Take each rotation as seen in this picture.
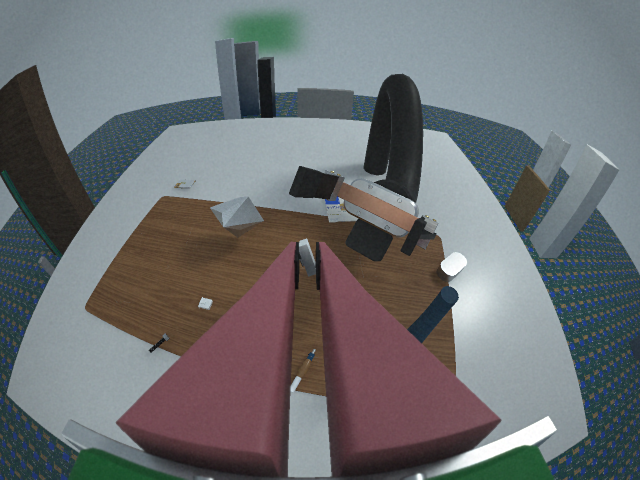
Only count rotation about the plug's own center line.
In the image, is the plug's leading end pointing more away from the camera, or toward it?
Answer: away
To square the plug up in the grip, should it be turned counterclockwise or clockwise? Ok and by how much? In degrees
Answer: clockwise, 19°
